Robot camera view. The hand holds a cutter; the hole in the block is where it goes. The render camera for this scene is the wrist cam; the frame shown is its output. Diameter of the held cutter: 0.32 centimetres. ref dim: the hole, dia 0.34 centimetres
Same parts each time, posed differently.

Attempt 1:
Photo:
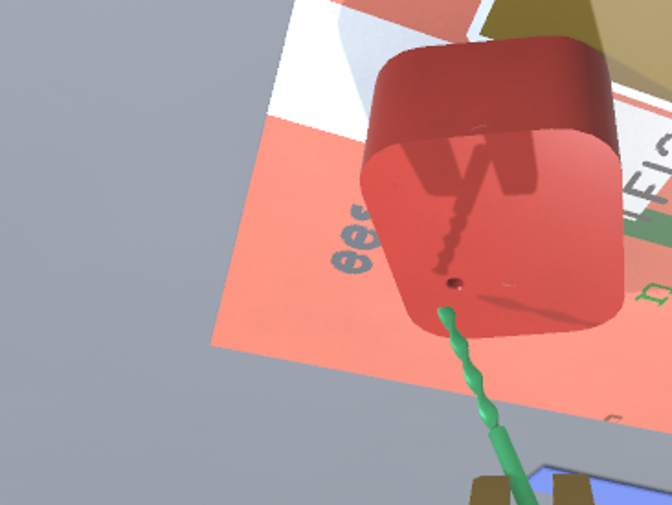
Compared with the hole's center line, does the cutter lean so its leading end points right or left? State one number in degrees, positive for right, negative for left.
-20.0
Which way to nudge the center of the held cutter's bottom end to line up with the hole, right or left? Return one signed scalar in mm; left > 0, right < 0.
-1.7
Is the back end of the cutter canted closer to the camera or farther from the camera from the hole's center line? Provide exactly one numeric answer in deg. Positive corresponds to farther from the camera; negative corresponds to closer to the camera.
-7.5
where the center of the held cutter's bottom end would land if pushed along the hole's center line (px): (446, 283)

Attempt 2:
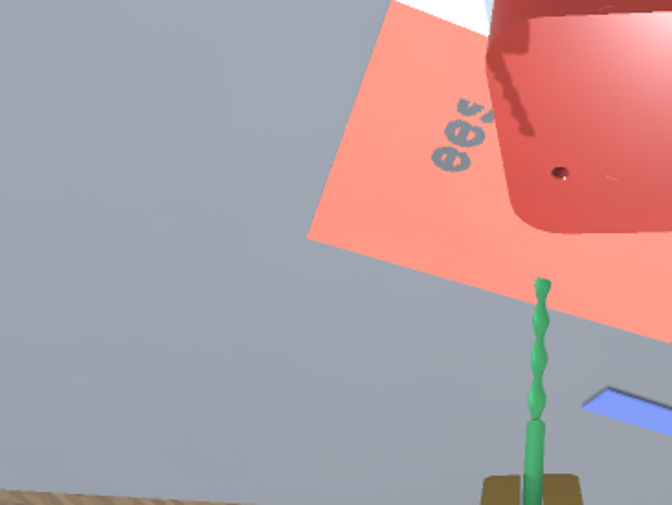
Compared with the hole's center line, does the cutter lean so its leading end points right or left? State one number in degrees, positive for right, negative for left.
-0.5
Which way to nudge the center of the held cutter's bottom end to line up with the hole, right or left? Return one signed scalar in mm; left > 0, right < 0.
-2.2
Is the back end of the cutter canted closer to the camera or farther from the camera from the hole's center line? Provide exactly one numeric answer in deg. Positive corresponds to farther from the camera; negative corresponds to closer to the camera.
1.0
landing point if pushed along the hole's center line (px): (549, 182)

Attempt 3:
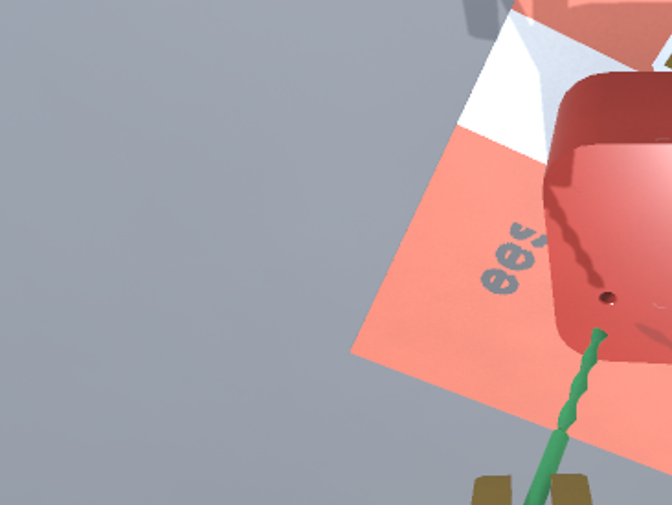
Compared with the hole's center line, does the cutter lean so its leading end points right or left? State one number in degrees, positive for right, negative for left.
9.8
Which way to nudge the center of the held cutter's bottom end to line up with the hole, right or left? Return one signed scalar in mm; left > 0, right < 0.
-0.8
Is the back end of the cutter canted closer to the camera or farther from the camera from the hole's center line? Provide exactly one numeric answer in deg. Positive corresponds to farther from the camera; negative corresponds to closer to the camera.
-8.6
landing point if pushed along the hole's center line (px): (603, 302)

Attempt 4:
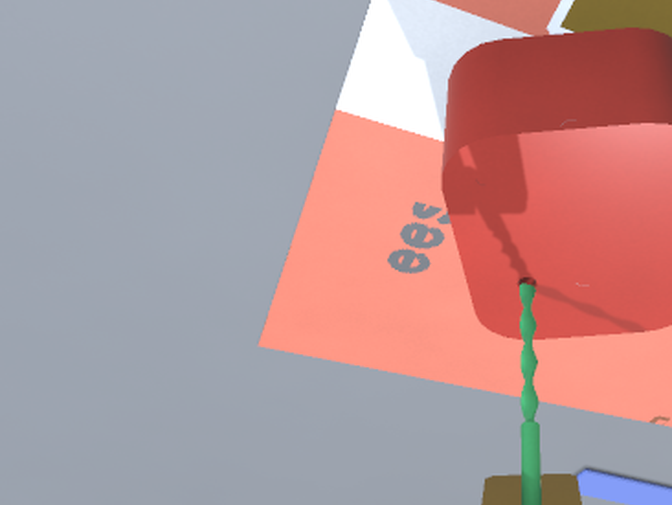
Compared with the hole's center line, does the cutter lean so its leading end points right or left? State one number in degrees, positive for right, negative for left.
0.0
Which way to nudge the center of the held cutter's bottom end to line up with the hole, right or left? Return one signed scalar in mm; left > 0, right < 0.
0.0
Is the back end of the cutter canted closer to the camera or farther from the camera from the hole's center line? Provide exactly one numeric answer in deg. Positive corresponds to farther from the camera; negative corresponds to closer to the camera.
0.0
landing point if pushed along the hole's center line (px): (527, 283)

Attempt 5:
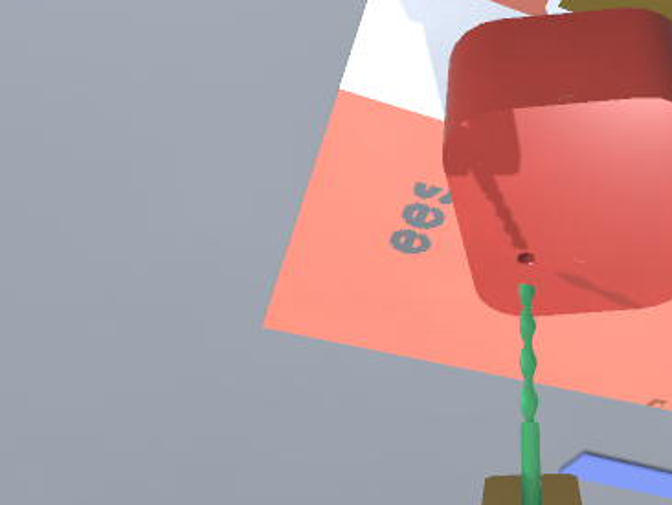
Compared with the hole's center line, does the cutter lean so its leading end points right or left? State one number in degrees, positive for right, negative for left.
-0.2
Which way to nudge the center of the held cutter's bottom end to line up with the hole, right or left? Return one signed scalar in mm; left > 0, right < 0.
0.0
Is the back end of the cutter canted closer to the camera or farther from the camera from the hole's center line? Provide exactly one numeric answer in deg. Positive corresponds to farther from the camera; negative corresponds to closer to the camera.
0.1
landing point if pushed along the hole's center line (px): (526, 258)

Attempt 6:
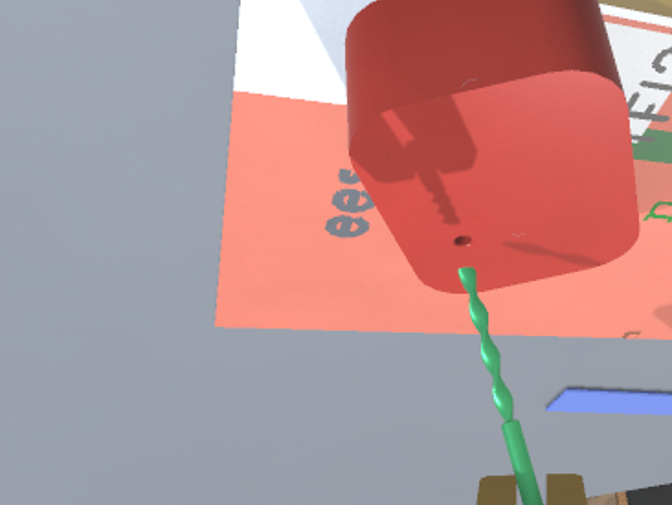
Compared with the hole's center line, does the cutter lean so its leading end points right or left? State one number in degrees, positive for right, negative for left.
-8.1
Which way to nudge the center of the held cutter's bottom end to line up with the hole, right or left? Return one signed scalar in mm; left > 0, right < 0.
-0.1
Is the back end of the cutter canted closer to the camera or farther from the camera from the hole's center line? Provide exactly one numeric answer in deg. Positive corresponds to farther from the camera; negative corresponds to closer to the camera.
7.5
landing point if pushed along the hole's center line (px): (461, 233)
